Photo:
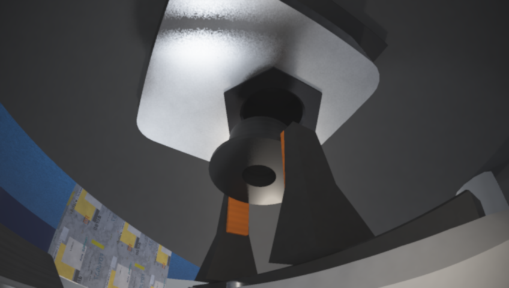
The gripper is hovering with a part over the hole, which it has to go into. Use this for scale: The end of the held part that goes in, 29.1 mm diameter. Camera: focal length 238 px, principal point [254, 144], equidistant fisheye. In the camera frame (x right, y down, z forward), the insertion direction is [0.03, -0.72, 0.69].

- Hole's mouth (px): [272, 115]
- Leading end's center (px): [261, 143]
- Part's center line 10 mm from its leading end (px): [260, 159]
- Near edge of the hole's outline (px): [272, 89]
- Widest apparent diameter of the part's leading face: 65 px
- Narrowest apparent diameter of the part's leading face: 49 px
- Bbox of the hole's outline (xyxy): [242, 90, 303, 136]
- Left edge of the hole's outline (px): [242, 115]
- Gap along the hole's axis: 15 mm
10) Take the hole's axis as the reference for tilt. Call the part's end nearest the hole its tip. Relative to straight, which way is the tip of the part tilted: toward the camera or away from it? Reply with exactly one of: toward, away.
away
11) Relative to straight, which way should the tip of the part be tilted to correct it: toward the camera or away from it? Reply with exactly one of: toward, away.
toward
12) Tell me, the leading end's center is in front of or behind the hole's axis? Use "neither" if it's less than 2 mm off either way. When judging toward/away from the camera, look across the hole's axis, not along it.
Behind
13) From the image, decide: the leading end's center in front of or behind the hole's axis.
Behind
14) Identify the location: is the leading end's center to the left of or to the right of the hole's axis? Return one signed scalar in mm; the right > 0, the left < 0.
-5
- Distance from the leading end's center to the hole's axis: 6 mm
